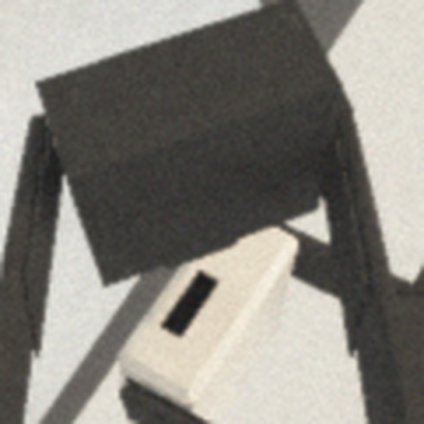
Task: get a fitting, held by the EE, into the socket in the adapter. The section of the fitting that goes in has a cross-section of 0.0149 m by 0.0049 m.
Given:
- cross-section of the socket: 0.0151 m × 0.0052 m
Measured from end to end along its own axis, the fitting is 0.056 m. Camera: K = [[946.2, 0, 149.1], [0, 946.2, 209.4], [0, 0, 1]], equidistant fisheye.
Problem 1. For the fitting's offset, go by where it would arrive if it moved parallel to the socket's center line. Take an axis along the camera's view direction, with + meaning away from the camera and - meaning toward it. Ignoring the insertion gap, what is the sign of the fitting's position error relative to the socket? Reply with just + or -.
+

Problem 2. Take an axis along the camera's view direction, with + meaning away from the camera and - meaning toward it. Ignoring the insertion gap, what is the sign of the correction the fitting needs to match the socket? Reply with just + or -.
-

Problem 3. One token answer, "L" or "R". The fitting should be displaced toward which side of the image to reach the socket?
L

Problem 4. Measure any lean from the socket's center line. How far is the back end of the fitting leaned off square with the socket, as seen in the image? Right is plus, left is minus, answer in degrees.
-2°

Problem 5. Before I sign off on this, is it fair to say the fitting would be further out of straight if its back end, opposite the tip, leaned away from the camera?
No

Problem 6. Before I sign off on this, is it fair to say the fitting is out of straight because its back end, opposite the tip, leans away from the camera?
No

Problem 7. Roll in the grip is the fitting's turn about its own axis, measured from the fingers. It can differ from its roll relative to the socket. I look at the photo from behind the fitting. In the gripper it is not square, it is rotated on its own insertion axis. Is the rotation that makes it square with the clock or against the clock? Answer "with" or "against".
with

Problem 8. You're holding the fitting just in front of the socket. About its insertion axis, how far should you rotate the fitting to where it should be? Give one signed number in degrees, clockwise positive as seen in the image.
-37°
